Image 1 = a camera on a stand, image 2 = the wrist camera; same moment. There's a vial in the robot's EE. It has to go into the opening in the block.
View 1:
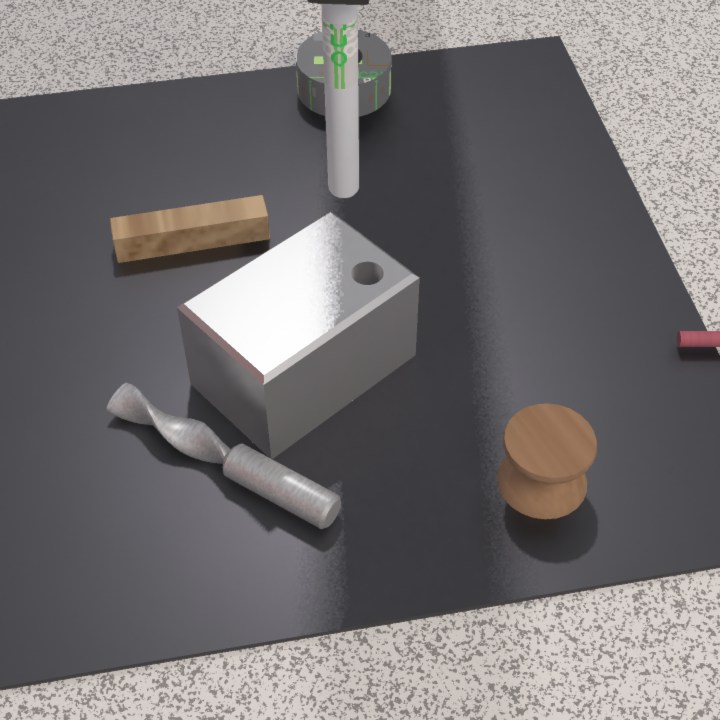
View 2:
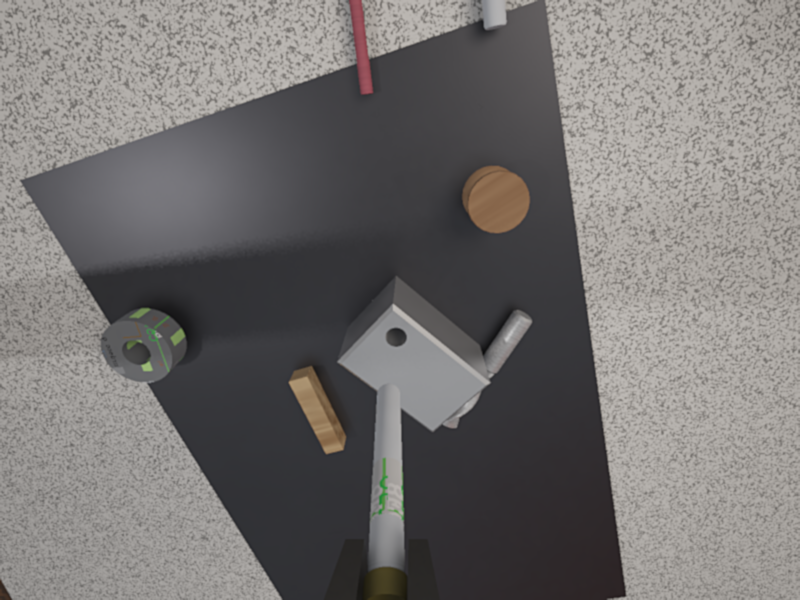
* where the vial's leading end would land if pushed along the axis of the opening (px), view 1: (345, 267)
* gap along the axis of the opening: 36.1 mm
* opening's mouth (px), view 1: (367, 273)
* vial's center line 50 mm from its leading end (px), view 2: (387, 481)
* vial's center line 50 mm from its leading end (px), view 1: (340, 62)
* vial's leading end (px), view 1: (343, 188)
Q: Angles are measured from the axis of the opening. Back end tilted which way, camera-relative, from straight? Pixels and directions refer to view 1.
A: Toward the camera.
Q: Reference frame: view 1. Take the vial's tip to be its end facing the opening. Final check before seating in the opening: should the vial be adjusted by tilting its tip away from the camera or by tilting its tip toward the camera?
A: It should be adjusted by tilting its tip 3° toward the camera.
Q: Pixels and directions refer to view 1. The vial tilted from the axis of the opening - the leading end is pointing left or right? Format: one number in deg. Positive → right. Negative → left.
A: 0
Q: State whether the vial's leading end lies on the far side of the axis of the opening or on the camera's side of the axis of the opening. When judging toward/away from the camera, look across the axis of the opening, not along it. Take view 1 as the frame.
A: far side
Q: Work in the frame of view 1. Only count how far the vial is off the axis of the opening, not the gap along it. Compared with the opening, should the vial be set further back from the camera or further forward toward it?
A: Further forward
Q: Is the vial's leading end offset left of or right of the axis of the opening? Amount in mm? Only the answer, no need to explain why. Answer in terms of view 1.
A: left, 7.6 mm
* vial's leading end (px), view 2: (388, 392)
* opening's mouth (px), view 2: (396, 337)
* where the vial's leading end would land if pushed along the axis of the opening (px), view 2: (392, 350)
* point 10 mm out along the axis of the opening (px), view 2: (395, 347)
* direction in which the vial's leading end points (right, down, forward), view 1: [0.01, 0.61, 0.79]
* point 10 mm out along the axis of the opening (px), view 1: (367, 252)
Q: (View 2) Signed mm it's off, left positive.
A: 1.3 mm
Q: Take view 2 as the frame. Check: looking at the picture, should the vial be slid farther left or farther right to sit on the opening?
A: Farther right
